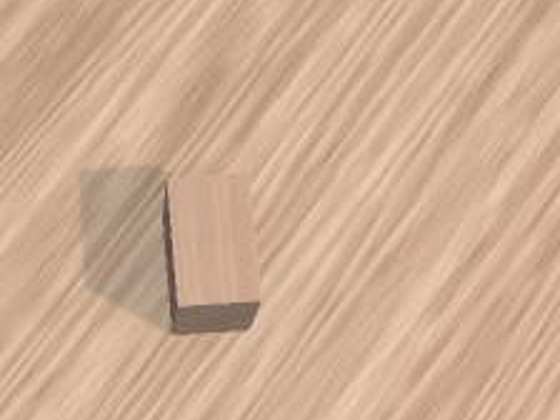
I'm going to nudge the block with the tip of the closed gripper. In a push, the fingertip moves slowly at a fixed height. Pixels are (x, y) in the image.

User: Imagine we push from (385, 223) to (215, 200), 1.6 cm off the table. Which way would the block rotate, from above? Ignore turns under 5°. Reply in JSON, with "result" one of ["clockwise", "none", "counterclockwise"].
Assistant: {"result": "counterclockwise"}

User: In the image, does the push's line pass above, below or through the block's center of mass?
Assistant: Above it

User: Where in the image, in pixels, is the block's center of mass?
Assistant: (209, 256)

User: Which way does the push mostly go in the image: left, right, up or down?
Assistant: left
